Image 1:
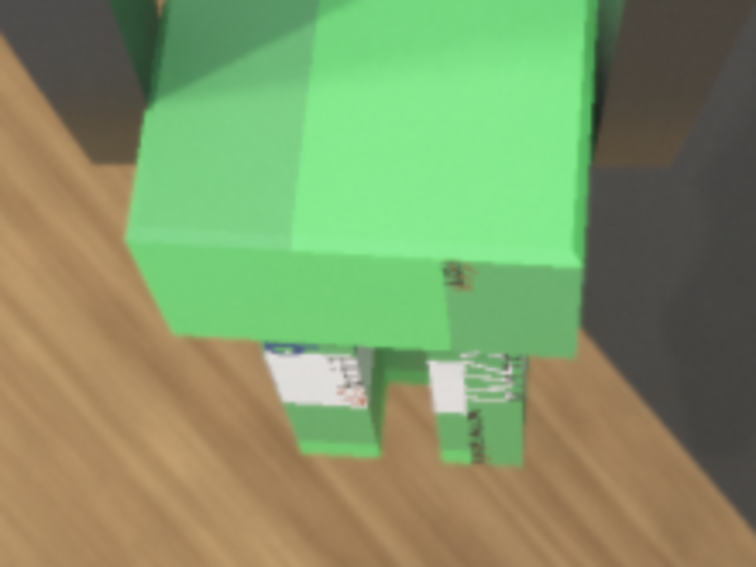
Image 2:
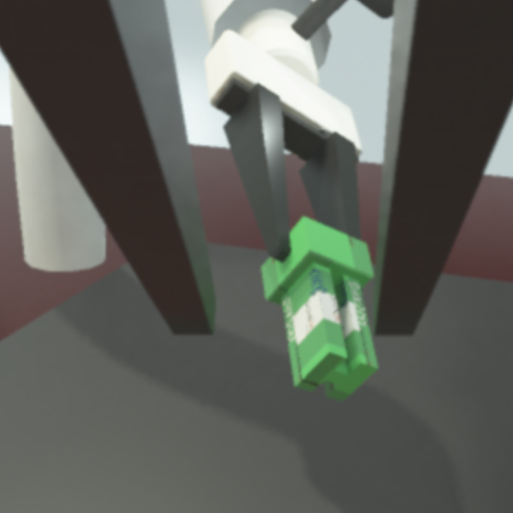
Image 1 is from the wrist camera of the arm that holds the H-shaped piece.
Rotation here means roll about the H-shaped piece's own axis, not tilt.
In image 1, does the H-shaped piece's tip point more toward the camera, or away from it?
away

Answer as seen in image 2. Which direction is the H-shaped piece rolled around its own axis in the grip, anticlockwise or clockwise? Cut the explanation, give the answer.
anticlockwise

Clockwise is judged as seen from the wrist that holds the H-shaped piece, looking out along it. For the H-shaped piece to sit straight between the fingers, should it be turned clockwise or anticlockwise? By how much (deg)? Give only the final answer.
anticlockwise, 4 deg

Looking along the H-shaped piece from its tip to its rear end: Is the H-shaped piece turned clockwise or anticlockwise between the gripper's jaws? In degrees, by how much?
anticlockwise, 4 deg
